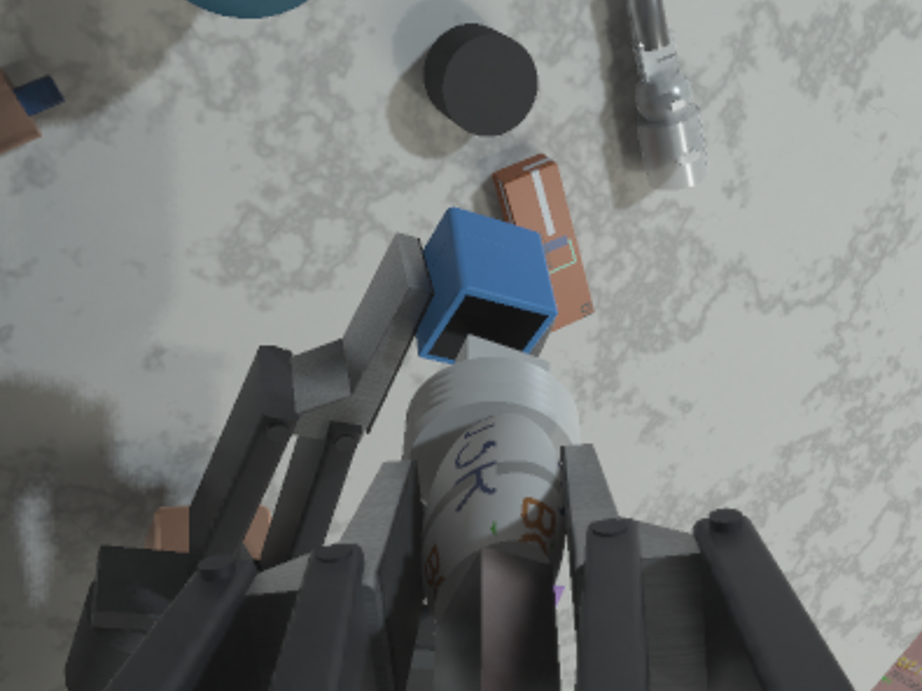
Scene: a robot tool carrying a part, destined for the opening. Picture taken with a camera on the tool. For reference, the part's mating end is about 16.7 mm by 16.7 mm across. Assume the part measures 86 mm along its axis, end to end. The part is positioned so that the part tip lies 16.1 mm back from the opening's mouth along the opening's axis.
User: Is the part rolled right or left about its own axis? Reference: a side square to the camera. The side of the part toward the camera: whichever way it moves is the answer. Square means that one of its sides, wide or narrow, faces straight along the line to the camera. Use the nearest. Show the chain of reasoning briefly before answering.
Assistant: Across its tip, its midline runs from (454, 365) to (529, 390)
Square to the camera, that would run from (451, 378) to (533, 378)
So it's rolled about 23° right
Answer: right
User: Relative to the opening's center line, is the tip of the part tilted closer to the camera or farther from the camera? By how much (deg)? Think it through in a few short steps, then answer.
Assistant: If it were straight, the part would be seen about 51° from end-on
It's seen about 37° from end-on
Its tail end leans 51 - 37 = 14° closer to the camera, so its tip points farther from the camera
Answer: farther, 14 deg
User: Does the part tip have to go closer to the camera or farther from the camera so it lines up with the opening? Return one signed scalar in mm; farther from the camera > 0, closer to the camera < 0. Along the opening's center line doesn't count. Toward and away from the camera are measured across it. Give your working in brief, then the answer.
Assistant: Tip at (492, 378), opening at (487, 335)
Gap along the axis ≈ 16.1 mm
Pushed straight in, it lands at (482, 317)
Its miss has a component of 17.8 px closer to the camera
Scale that way ≈ 3.25 px/mm
Offset = 17.8 / 3.25 = 5.5 mm
Answer: 5.5
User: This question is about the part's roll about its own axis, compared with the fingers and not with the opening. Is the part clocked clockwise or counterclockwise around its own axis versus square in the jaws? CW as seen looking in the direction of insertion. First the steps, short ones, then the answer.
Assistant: Across its tip, its midline runs from (454, 365) to (529, 390)
Square in the fingers, that would run from (451, 381) to (533, 374)
So it's rolled about 28° clockwise
Answer: clockwise
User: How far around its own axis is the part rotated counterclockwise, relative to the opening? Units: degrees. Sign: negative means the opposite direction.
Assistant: 3
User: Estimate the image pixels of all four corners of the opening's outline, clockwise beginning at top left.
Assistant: (466, 294), (548, 315), (507, 372), (427, 354)
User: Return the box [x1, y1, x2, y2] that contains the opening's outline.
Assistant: [427, 294, 548, 372]
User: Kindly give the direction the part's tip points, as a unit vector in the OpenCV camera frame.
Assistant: [-0.07, -0.59, 0.80]
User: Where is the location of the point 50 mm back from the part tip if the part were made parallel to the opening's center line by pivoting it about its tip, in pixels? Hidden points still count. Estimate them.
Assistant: (531, 610)
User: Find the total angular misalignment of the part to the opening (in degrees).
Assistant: 15 deg
